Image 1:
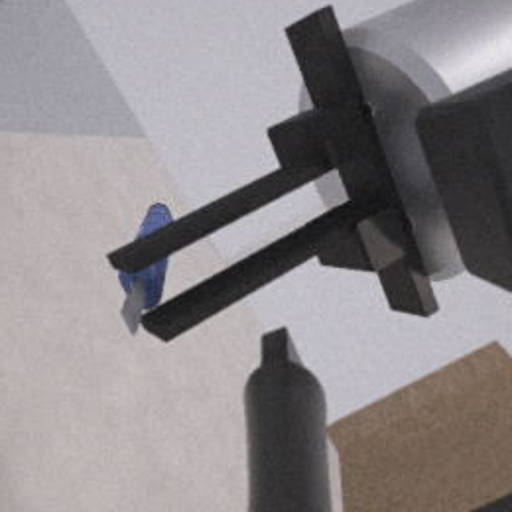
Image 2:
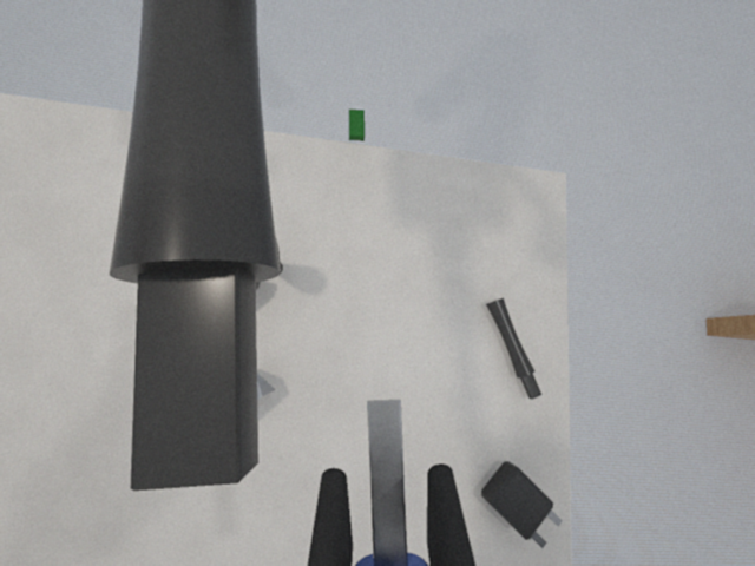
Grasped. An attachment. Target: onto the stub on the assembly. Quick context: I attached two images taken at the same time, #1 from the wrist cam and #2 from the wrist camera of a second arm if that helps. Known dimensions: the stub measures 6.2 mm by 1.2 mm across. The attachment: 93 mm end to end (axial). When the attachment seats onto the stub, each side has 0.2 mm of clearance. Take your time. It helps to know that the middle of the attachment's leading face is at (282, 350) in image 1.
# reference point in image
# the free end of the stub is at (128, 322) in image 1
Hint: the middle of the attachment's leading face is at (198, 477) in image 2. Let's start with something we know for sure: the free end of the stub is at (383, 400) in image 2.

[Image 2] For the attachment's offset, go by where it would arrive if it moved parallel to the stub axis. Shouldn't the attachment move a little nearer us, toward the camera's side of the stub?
No
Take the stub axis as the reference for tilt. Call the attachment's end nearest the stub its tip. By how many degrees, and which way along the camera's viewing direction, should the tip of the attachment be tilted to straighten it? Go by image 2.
8° away from the camera
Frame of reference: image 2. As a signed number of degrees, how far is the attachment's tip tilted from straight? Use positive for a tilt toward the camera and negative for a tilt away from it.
+8°
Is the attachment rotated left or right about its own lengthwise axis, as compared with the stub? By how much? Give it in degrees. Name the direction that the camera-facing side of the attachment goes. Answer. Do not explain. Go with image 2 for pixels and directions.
0 deg
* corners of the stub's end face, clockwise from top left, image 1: (119, 311), (124, 309), (137, 333), (132, 336)
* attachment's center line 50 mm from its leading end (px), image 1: (289, 502)
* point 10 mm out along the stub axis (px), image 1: (123, 339)
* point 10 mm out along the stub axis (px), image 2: (381, 344)
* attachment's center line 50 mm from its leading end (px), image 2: (202, 58)
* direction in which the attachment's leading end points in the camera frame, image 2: [0.07, 0.98, -0.16]
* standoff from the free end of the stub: 0.6 mm
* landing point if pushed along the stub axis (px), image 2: (199, 483)
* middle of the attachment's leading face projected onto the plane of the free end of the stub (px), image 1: (282, 349)
